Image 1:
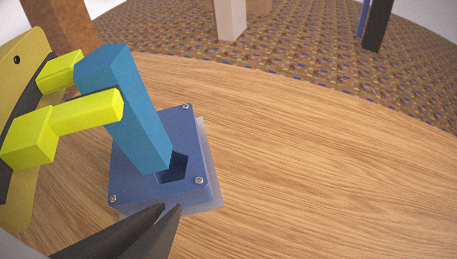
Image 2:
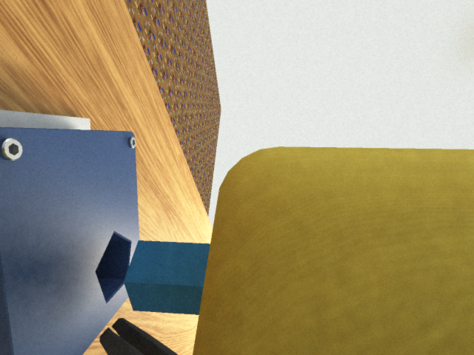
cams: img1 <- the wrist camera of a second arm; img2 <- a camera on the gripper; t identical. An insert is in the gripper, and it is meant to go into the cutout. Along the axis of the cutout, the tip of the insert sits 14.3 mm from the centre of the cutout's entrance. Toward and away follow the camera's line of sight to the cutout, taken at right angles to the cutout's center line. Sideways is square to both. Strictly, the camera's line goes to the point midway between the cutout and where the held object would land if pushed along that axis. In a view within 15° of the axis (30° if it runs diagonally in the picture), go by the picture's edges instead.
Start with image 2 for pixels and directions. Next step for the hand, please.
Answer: Turn the insert 2° clockwise, as seen from its rear end. Move the insert 2.7 mm toward the top of the picture and 5.7 mm away from the viewer. Then push it straight in.
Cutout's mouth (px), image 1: (169, 166)
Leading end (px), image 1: (154, 157)
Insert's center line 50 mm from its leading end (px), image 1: (120, 103)
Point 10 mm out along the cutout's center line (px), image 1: (165, 158)
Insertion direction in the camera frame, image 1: [0.08, 0.62, 0.78]
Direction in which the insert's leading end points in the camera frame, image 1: [0.08, 0.62, 0.78]
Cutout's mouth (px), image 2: (116, 264)
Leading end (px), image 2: (140, 272)
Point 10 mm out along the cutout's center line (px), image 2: (137, 265)
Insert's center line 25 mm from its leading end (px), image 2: (197, 275)
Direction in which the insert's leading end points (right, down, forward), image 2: [-1.00, -0.03, 0.07]
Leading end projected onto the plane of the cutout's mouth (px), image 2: (108, 270)
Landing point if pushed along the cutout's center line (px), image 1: (161, 167)
